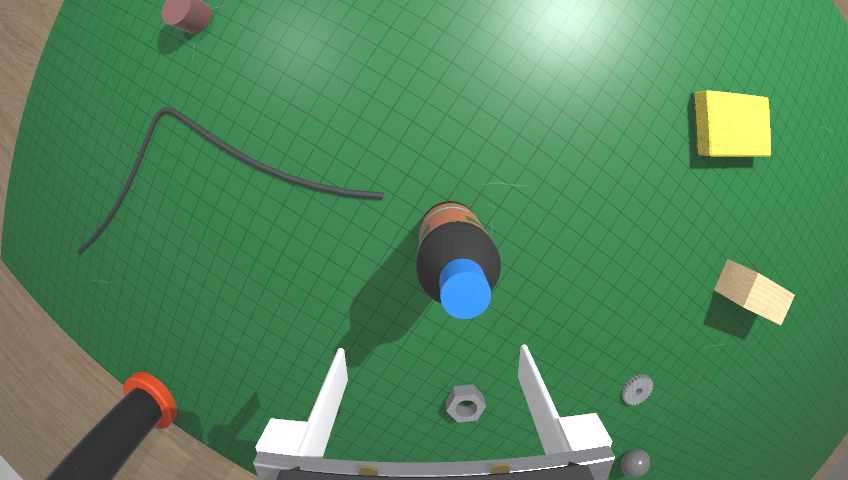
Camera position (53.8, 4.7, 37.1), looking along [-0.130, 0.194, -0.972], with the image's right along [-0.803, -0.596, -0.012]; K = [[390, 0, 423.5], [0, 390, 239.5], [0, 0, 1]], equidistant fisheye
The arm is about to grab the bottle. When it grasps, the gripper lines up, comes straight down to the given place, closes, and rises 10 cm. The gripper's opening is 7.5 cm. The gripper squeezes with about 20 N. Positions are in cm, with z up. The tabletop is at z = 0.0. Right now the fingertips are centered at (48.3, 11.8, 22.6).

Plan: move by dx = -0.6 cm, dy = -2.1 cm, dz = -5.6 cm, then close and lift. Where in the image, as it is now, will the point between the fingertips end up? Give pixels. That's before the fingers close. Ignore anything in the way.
(463, 291)

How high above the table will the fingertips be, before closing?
17.1 cm

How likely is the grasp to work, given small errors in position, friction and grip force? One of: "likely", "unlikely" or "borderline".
borderline

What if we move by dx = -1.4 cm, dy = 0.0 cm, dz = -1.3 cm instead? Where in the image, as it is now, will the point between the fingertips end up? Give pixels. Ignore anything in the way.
(456, 365)

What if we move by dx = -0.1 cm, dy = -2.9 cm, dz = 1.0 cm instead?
(480, 326)

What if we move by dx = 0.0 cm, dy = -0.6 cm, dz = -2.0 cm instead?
(440, 333)

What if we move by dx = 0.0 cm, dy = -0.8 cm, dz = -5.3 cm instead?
(440, 303)

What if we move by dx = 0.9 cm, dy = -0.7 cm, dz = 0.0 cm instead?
(425, 343)

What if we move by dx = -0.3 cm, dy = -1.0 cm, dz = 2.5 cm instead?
(455, 385)

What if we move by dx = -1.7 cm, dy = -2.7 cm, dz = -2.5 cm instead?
(495, 316)

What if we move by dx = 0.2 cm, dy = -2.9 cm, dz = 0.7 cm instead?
(473, 320)
